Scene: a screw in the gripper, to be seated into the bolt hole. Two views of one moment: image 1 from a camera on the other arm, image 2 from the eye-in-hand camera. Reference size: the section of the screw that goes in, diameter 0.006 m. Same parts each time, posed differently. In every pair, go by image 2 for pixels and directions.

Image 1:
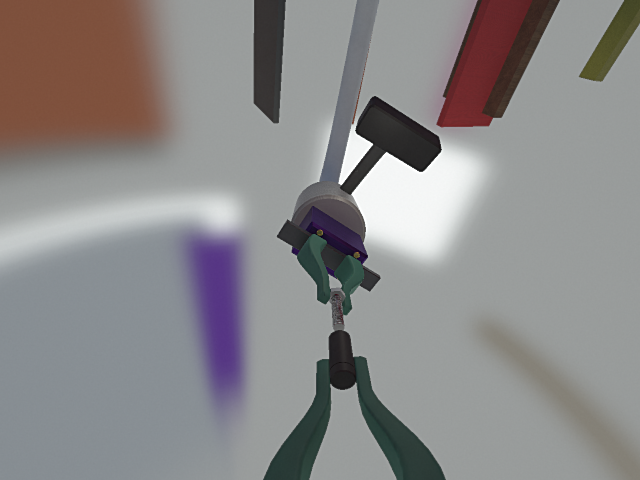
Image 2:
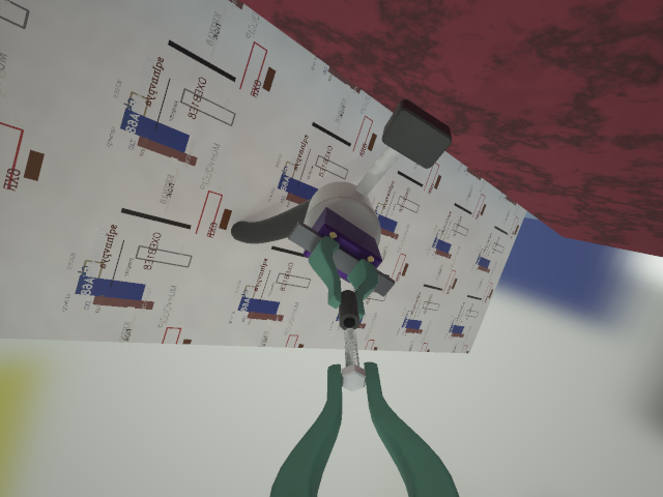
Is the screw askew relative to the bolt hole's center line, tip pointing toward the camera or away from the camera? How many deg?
0°
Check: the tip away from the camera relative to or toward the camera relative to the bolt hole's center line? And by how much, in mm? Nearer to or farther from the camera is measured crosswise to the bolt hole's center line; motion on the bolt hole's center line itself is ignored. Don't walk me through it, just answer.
Toward, 0.1 mm
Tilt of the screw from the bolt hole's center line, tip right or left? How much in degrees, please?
0°

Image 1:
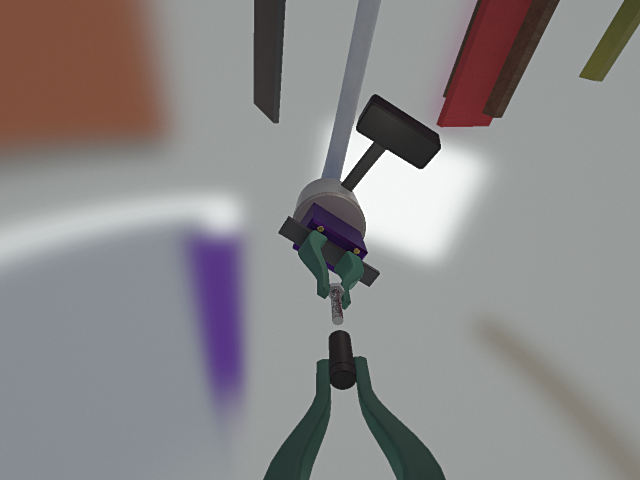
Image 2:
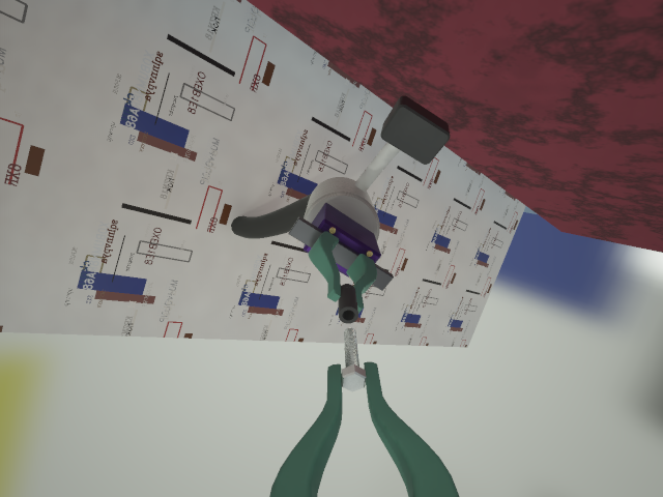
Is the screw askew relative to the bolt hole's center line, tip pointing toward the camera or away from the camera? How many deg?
0°
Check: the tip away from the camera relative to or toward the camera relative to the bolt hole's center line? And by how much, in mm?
0.0 mm
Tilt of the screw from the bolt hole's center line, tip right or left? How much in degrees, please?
0°

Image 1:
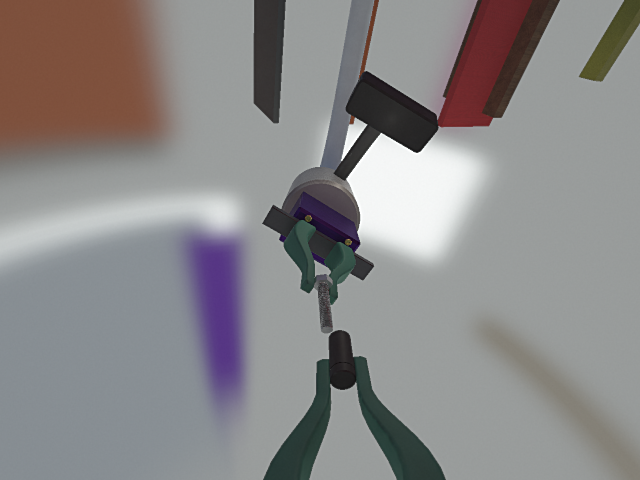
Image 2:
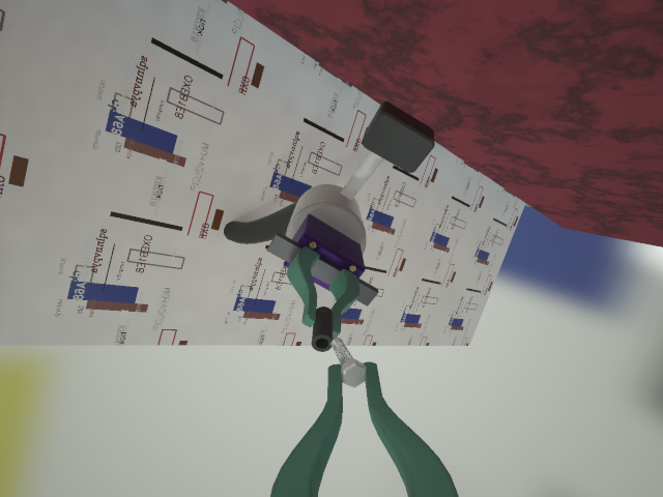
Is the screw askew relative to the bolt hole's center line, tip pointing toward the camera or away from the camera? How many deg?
Away, 16°
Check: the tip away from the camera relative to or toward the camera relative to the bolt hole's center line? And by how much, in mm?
Toward, 1.2 mm
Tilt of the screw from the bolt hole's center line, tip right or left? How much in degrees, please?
Left, 12°

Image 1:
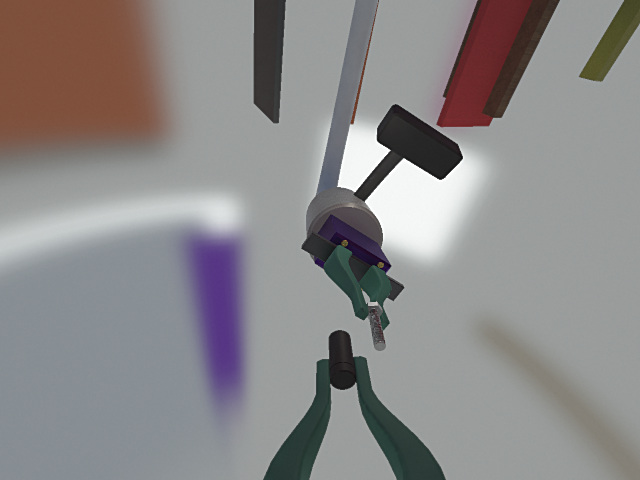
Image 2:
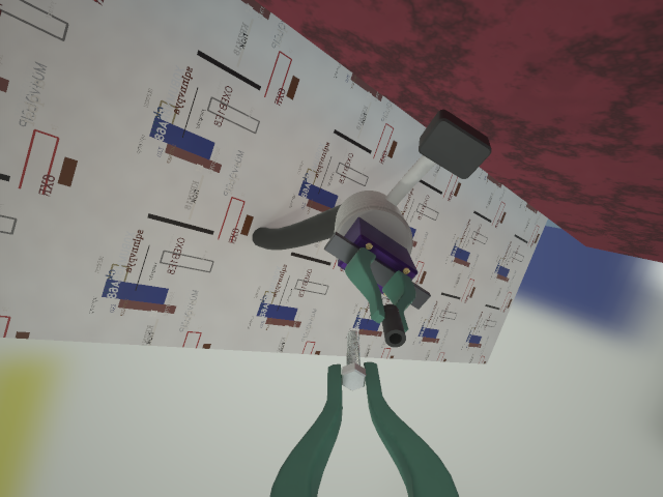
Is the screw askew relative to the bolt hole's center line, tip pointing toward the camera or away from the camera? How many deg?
Away, 3°
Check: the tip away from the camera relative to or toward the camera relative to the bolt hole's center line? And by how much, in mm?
Toward, 6.8 mm
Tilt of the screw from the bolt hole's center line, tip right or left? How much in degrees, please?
Right, 1°
